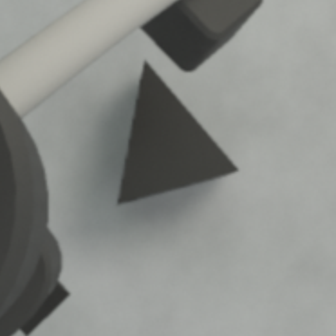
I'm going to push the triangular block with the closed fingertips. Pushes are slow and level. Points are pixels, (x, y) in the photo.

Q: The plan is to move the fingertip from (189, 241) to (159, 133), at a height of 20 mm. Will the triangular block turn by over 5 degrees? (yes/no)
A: no
